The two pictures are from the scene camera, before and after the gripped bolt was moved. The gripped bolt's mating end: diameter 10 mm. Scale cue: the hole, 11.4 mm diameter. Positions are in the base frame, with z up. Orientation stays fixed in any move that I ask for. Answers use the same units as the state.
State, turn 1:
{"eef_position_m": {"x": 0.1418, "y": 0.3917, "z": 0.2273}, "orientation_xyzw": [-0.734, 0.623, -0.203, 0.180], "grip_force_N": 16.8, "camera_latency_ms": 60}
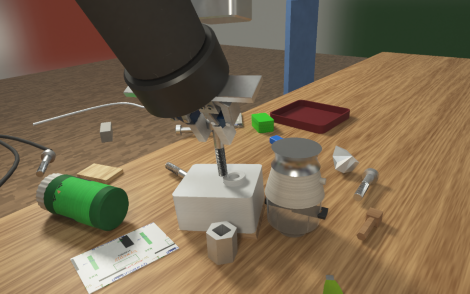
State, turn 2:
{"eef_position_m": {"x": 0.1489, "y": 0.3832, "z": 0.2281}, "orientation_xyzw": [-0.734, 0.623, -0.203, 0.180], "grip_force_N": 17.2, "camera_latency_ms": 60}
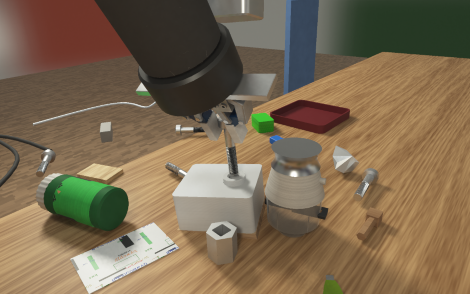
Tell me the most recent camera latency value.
60 ms
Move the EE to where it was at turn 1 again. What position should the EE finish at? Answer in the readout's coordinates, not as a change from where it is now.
{"x": 0.1418, "y": 0.3917, "z": 0.2273}
